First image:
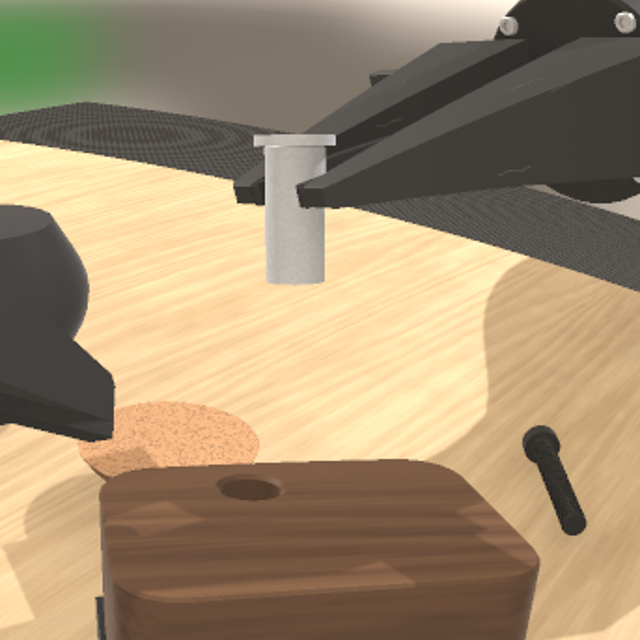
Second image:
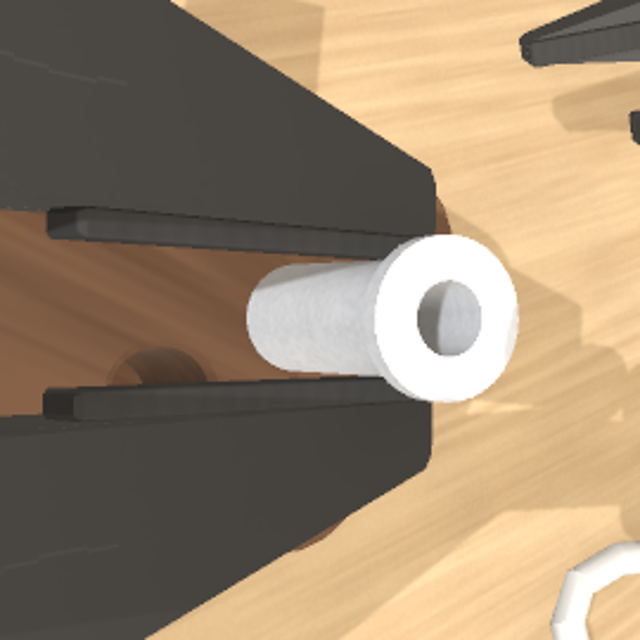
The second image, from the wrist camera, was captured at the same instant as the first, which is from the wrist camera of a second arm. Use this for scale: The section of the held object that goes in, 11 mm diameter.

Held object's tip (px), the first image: [295, 280]
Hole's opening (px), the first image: [250, 486]
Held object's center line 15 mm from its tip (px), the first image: [294, 202]
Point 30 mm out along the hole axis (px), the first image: [256, 345]
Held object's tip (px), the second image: [298, 317]
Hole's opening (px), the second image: [163, 395]
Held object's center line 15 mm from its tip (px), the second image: [374, 318]
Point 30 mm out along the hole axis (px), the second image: [266, 388]
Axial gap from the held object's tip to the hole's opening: 43.9 mm
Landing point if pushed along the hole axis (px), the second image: [139, 341]
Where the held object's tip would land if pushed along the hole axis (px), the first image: [282, 494]

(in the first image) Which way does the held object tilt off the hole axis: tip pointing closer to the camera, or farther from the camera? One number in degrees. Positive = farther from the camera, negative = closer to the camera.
-2.2

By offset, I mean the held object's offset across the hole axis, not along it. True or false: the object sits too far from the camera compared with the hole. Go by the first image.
False

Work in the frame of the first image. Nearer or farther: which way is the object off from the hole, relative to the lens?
Nearer

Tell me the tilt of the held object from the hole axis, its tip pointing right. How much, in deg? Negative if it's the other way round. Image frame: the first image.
3.8

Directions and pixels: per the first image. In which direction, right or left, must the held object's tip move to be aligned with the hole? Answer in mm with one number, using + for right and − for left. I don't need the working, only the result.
-6.6

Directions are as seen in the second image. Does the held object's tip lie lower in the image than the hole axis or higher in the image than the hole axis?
Higher

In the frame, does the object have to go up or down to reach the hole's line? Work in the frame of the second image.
It has to go down in the frame.
